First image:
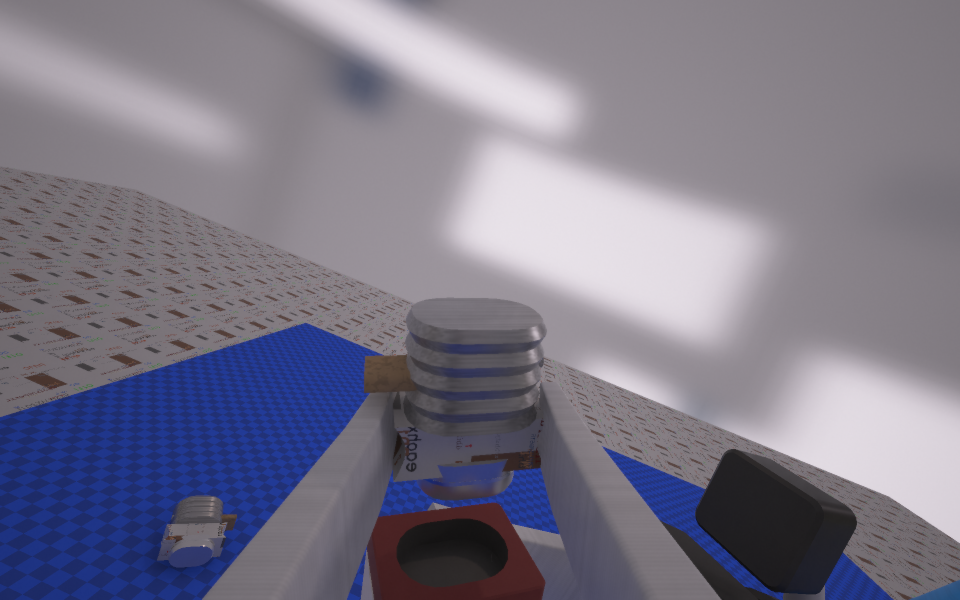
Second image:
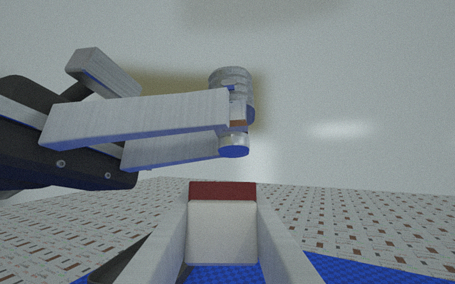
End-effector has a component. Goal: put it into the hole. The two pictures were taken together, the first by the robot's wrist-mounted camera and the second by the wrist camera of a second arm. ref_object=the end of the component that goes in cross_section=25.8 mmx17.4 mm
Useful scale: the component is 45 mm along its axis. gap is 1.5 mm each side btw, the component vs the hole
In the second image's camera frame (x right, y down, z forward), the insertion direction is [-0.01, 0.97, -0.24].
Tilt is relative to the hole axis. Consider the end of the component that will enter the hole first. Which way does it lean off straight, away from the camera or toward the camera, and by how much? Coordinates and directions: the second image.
Toward the camera, 6°
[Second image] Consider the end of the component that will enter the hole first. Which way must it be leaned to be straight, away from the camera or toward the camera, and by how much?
Away from the camera, 6°
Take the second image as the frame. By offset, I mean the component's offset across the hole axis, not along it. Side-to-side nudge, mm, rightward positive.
-5.9 mm
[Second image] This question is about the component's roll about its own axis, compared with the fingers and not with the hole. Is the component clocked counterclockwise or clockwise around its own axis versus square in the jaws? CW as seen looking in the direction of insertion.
counterclockwise
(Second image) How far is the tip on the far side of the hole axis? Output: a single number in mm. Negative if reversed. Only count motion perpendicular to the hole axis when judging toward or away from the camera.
-2.2
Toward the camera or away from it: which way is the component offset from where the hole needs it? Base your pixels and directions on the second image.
Toward
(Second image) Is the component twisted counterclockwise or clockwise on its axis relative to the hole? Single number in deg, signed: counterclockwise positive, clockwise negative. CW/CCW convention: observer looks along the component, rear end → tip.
-7
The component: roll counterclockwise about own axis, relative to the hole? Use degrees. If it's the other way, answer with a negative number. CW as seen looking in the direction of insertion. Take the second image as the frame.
-7
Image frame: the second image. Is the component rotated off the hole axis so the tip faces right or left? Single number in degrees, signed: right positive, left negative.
3
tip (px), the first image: (464, 476)
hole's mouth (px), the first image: (453, 549)
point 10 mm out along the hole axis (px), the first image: (459, 514)
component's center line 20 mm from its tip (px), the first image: (469, 407)
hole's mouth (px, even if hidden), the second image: (222, 183)
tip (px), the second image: (233, 152)
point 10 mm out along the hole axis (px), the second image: (222, 164)
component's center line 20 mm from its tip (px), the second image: (232, 119)
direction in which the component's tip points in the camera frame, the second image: [0.04, 0.94, -0.34]
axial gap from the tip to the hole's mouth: 16.5 mm
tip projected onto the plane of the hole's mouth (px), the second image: (233, 183)
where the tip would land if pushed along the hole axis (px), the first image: (455, 530)
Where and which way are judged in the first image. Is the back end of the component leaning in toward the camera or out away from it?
toward
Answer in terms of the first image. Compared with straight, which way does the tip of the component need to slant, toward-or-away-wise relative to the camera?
Toward the camera
